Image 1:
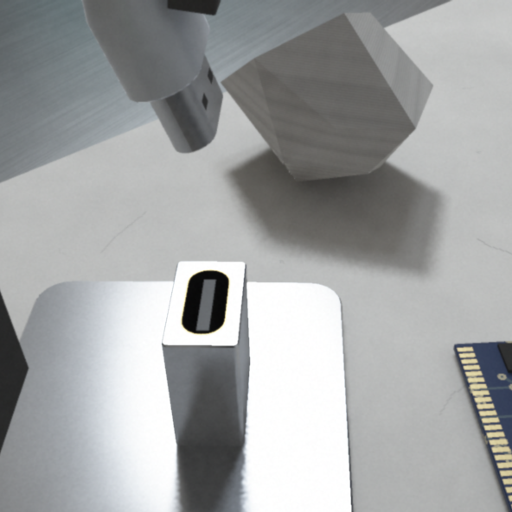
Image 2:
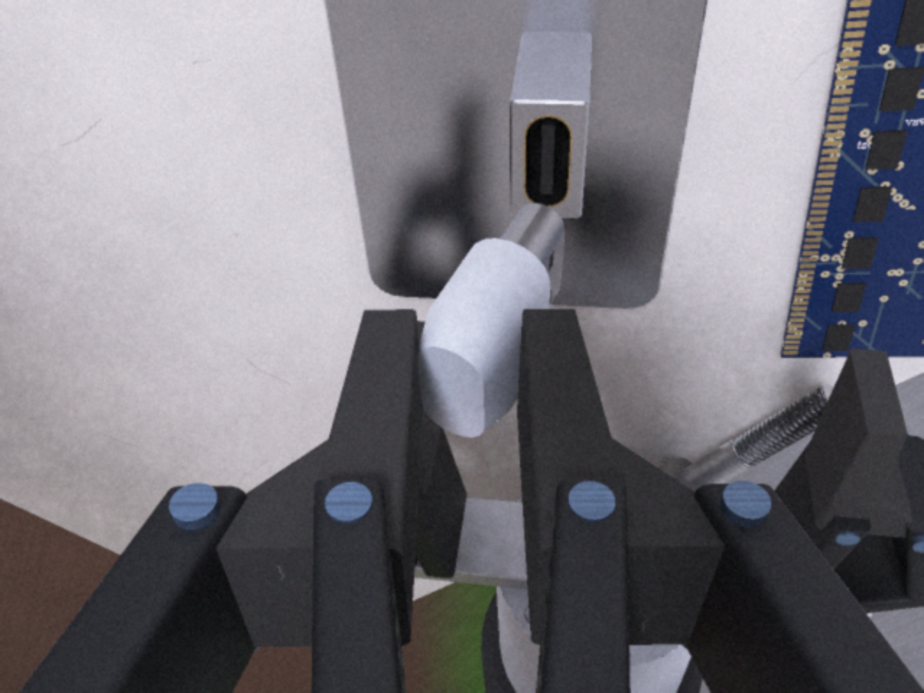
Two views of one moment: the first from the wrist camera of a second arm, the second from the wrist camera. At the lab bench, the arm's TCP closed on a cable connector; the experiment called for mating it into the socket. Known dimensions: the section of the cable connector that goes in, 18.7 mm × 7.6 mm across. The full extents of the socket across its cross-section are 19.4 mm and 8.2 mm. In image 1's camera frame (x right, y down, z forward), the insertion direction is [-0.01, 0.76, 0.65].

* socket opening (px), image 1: (206, 300)
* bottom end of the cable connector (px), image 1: (199, 121)
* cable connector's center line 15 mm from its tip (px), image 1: (160, 42)
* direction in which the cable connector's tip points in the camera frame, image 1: [0.32, 0.67, 0.67]
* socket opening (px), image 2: (547, 163)
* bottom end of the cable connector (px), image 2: (540, 251)
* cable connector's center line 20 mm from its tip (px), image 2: (484, 341)
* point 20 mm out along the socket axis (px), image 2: (540, 228)
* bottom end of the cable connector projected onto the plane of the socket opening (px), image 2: (552, 132)
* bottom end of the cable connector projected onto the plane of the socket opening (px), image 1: (212, 279)
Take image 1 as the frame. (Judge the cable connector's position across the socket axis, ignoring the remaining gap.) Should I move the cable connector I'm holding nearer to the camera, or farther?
I should move it nearer.
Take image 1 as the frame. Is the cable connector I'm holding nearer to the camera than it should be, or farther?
It's farther than it should be.
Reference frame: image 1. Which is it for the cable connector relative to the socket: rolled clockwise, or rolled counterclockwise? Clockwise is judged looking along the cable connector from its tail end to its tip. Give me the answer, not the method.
clockwise
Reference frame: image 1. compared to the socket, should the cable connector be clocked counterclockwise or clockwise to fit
counterclockwise
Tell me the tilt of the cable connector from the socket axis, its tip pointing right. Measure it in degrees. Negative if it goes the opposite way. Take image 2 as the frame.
19
